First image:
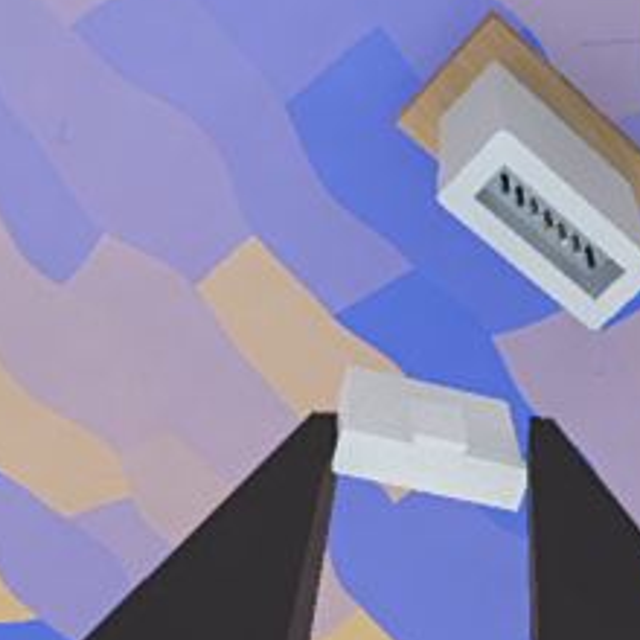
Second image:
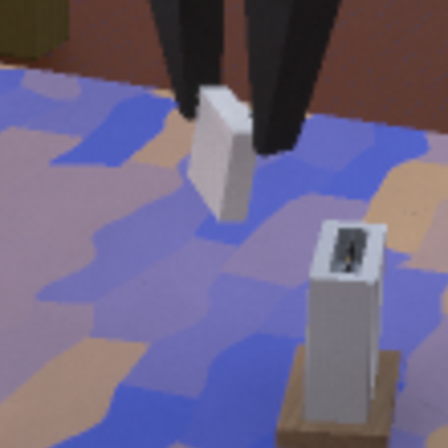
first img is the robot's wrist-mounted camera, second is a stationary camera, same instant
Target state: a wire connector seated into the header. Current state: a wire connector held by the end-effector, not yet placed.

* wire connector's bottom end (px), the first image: (422, 399)
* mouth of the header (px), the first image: (551, 234)
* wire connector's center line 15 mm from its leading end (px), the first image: (430, 459)
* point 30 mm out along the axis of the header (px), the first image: (573, 355)
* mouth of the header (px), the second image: (349, 250)
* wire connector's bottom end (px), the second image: (215, 199)
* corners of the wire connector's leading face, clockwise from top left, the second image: (187, 177), (213, 177), (245, 223), (218, 223)
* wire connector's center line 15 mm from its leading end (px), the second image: (228, 123)
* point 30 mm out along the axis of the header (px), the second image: (358, 96)
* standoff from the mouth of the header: 8.3 mm
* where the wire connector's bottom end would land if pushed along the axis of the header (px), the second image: (214, 241)
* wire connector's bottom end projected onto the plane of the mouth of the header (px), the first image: (423, 366)

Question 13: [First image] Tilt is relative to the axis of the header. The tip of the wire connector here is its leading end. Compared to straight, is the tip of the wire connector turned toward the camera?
No

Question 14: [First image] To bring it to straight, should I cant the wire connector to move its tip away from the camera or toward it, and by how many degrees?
Tip toward the camera, 5°

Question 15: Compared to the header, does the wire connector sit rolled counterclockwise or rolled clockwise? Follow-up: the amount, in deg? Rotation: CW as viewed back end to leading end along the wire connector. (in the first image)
counterclockwise, 25°

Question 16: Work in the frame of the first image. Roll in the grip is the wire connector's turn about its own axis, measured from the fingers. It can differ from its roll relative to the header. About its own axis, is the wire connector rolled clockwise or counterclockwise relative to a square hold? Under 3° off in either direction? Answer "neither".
clockwise

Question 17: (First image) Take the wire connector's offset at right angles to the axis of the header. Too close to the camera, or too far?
Too far.

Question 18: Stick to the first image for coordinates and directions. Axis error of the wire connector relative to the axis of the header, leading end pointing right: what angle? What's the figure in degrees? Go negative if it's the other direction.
-5

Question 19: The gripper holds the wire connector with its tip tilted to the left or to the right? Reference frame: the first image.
The tip is tilted to the left.

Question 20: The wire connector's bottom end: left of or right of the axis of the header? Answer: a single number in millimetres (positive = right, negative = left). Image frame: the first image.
-17.2

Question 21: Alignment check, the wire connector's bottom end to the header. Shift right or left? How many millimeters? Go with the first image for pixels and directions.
right, 17.2 mm
